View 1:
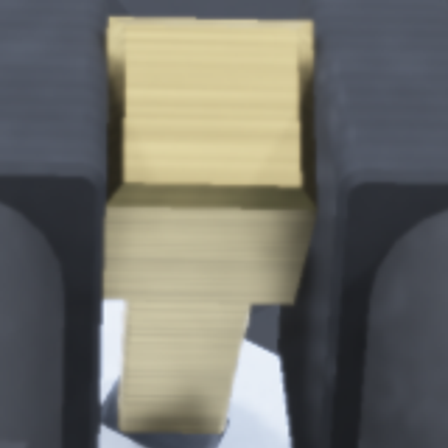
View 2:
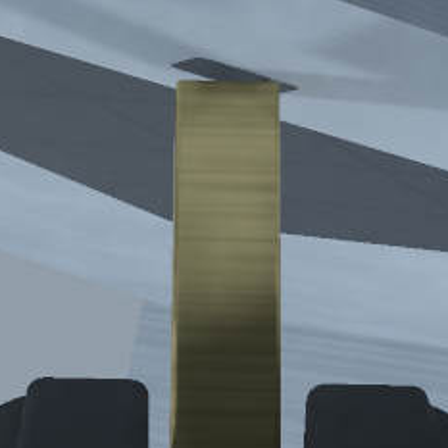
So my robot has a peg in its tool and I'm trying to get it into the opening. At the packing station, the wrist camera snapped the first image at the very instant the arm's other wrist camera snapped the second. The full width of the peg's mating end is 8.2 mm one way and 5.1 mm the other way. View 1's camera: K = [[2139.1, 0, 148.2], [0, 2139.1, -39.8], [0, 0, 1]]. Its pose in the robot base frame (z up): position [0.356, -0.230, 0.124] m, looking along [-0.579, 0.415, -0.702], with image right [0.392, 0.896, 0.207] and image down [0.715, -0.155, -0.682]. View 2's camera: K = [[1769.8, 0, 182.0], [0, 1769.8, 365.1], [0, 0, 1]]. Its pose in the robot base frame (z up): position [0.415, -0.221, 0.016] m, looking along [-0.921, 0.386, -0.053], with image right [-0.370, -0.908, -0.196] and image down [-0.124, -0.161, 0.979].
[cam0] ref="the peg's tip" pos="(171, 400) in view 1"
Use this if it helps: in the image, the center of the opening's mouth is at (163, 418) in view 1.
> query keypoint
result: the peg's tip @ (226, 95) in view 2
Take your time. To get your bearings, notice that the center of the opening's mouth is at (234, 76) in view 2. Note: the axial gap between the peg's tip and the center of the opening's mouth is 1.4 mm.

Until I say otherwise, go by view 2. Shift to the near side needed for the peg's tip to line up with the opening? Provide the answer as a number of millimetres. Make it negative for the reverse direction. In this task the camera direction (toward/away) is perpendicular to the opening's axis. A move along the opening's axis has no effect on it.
0.7
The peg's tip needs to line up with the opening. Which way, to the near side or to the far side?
Near side
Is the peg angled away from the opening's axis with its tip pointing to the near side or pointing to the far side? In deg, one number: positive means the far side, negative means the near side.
15
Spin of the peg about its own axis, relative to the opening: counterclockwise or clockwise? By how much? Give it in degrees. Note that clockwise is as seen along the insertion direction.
26° counterclockwise
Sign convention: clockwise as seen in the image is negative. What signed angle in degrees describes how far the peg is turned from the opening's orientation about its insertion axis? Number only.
26
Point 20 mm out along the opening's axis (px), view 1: (224, 266)
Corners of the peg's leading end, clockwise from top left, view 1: (118, 367), (224, 369), (225, 434), (117, 432)
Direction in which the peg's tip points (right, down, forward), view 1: [-0.03, 0.48, 0.87]
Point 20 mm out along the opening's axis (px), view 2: (185, 323)
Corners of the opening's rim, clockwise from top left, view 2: (166, 65), (200, 56), (303, 88), (266, 96)
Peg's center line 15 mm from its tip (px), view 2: (225, 271)
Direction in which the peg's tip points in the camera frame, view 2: [0.01, -0.95, 0.31]
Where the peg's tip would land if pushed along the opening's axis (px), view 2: (230, 78)
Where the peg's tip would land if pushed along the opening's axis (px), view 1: (167, 410)
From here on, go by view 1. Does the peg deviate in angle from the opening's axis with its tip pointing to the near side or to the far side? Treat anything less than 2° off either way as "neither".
Far side
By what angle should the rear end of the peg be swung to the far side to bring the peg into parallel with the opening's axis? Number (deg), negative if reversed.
18
